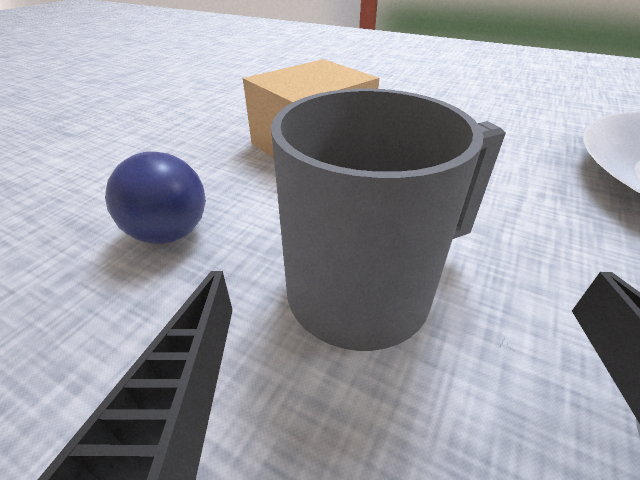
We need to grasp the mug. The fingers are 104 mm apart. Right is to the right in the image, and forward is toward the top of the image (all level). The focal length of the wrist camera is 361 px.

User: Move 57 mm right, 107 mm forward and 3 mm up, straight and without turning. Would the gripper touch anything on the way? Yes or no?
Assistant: Yes
